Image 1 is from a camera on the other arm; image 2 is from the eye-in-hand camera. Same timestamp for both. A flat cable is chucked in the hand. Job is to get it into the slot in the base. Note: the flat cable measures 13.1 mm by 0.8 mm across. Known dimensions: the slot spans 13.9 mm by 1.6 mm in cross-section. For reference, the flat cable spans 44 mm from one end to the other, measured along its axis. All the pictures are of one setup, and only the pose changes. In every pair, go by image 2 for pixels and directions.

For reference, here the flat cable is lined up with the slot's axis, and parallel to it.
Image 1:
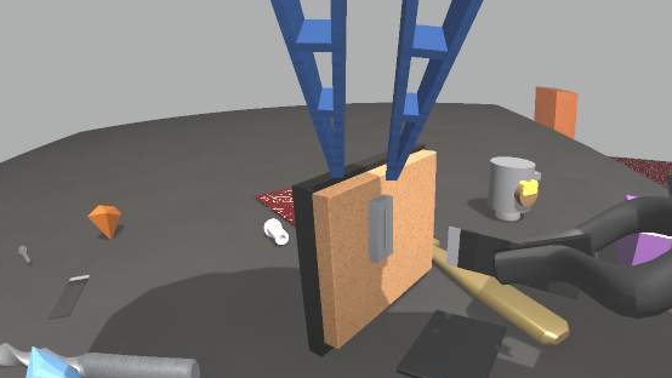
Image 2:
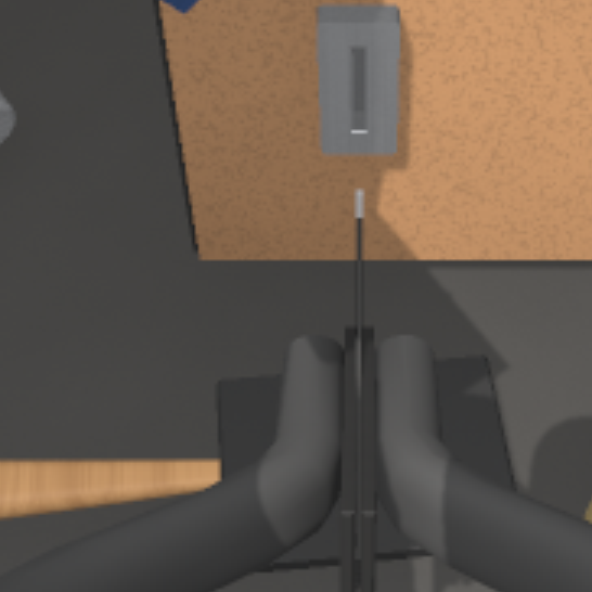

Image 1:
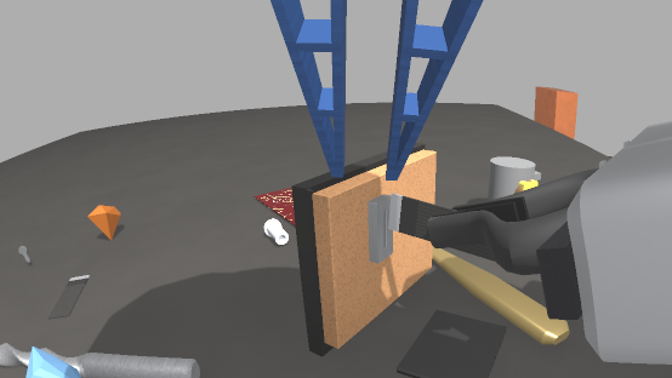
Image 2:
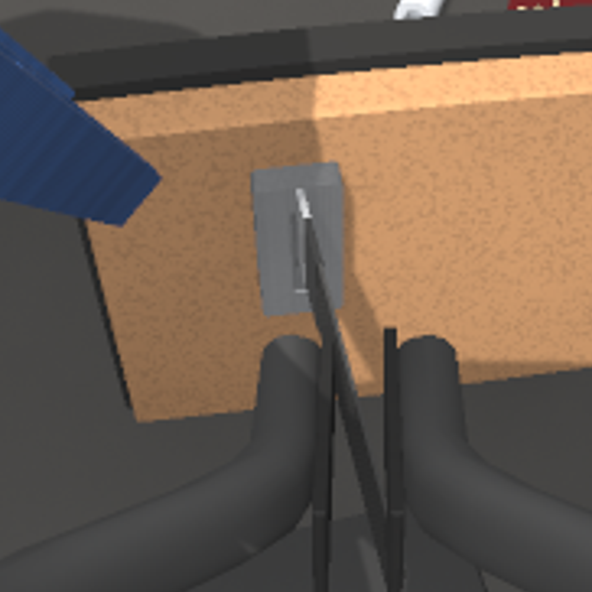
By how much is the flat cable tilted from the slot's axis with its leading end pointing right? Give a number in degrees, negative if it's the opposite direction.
-5

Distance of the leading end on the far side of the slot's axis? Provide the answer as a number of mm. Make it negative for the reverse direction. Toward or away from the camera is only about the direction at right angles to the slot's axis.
-7.4
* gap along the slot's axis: 2.0 mm

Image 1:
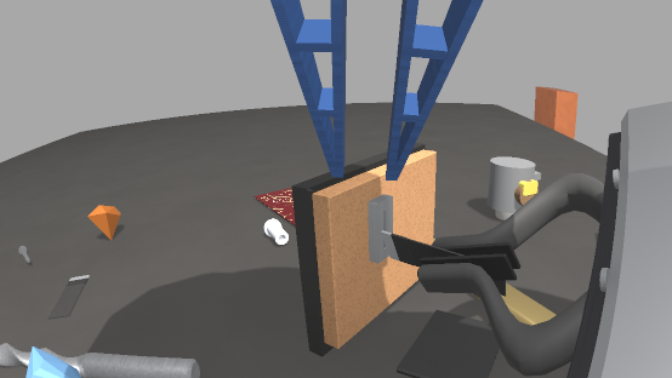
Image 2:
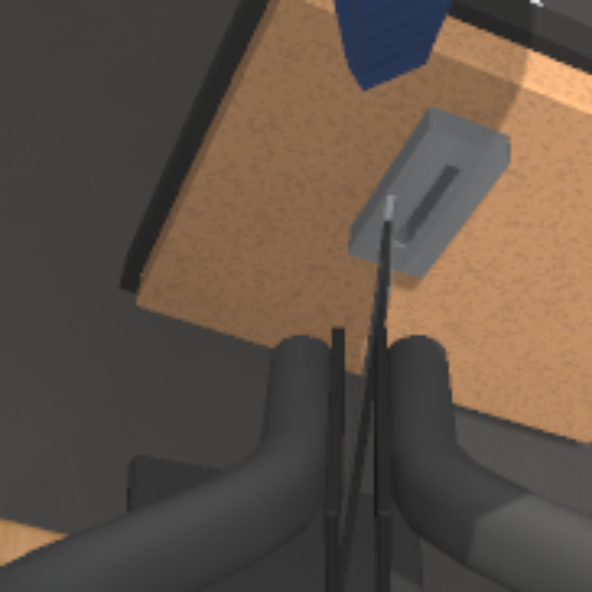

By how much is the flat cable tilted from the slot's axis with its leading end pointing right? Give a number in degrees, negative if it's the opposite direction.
4

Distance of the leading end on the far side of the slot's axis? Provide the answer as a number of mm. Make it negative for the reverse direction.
2.7

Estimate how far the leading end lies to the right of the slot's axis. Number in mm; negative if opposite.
-4.0
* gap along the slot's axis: 2.0 mm
